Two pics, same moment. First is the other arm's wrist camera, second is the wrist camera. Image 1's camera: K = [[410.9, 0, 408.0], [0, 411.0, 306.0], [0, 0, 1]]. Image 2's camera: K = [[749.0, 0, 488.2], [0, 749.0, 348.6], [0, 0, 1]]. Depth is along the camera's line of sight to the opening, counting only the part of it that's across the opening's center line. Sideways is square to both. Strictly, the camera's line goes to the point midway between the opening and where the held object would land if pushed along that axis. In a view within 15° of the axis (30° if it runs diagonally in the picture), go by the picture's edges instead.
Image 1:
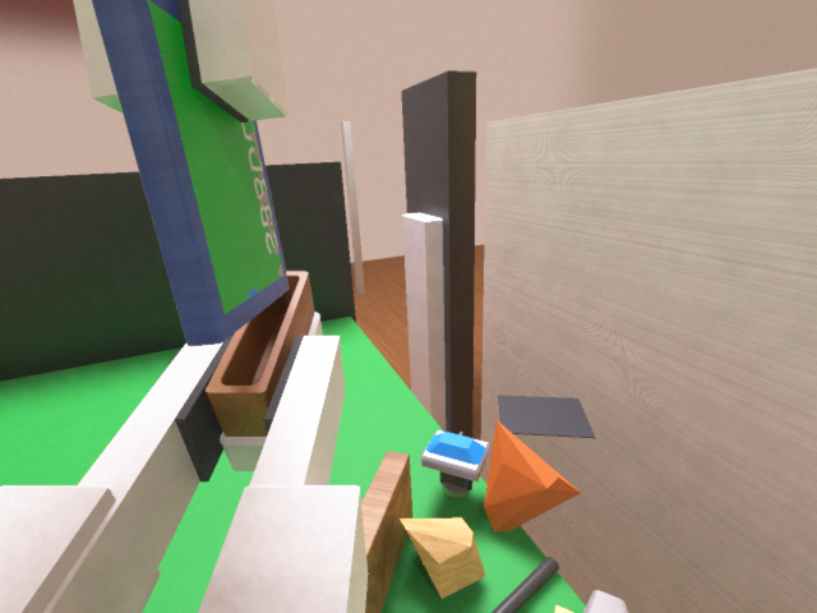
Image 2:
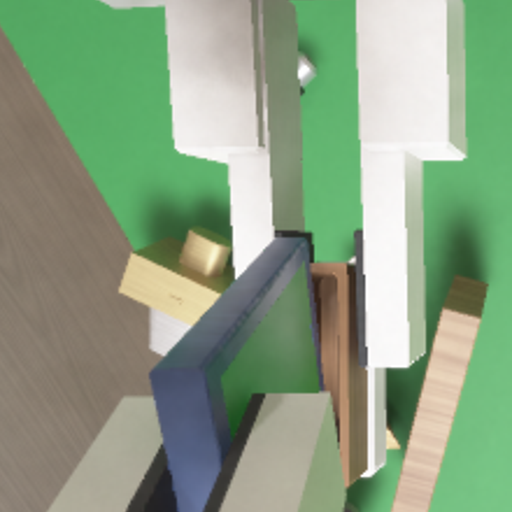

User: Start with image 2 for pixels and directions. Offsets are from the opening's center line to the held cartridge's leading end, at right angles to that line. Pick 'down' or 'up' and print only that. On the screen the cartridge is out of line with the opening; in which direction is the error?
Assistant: up

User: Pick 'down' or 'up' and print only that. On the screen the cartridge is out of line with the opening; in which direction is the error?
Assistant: up

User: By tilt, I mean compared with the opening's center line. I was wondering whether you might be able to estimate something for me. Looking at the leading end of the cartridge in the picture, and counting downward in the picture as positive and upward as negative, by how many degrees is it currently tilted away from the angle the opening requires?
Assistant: -22°

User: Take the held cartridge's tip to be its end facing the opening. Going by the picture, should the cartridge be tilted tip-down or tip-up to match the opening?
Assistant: tip-down

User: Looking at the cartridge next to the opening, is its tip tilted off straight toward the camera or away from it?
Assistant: Its tip is tilted off away from the camera.

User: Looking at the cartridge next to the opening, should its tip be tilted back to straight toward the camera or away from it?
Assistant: Its tip should be tilted back toward the camera.
